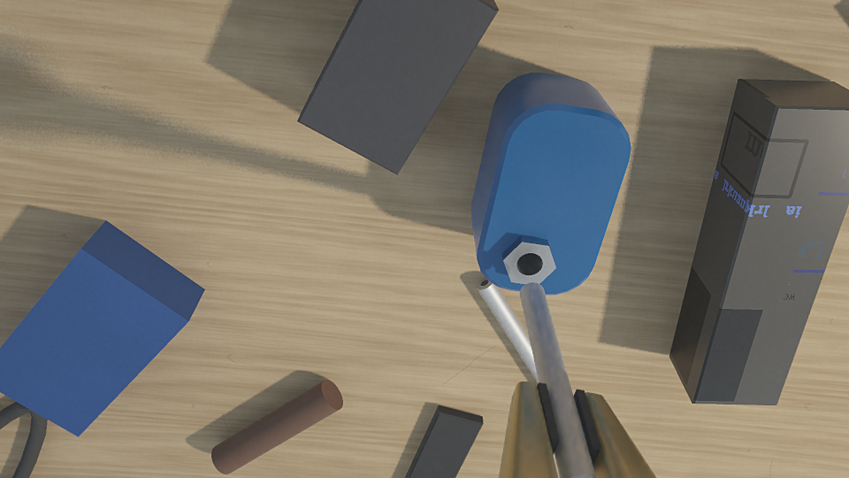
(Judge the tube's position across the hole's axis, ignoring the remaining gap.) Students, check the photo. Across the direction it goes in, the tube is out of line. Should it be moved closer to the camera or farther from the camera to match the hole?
Closer
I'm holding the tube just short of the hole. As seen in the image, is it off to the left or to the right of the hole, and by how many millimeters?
To the left, 1.3 mm
